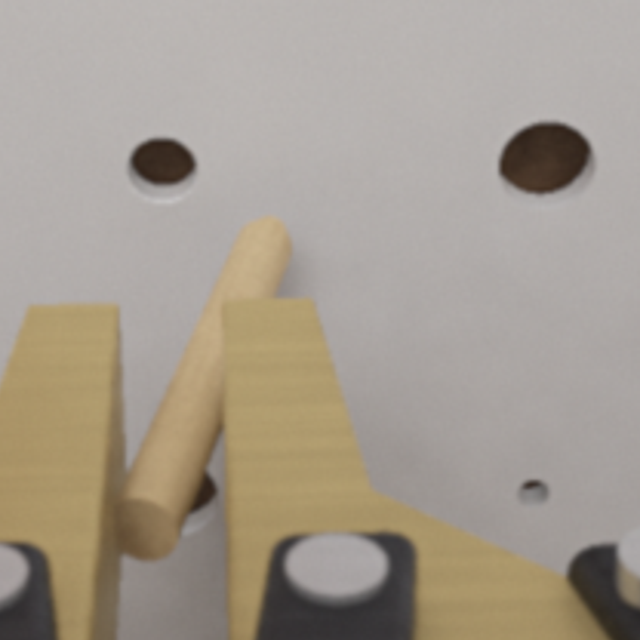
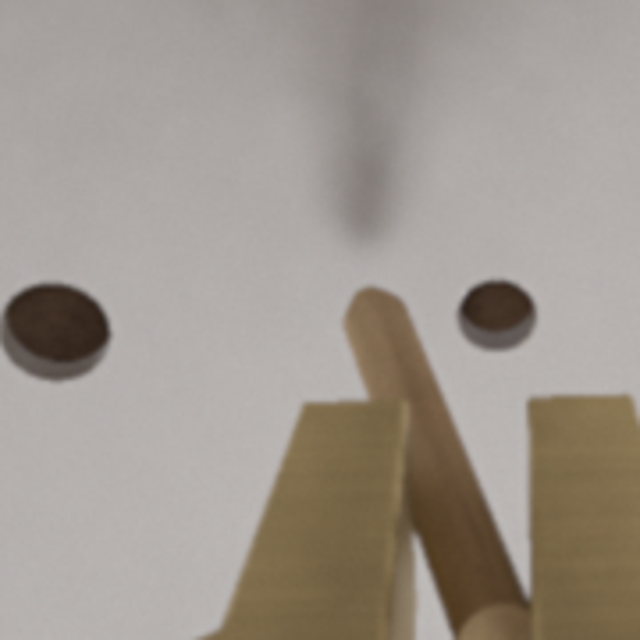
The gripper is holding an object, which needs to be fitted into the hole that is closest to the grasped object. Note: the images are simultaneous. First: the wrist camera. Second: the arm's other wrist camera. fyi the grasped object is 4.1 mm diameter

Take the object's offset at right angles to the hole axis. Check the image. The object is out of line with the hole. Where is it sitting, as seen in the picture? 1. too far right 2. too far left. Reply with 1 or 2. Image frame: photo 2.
2
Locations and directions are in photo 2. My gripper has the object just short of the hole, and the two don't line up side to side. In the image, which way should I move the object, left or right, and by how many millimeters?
Right, 8.1 mm
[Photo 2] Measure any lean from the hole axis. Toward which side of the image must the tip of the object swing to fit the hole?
Right
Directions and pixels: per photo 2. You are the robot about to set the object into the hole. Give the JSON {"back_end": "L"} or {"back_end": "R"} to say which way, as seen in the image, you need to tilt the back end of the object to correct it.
{"back_end": "L"}
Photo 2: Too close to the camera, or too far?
Too close.
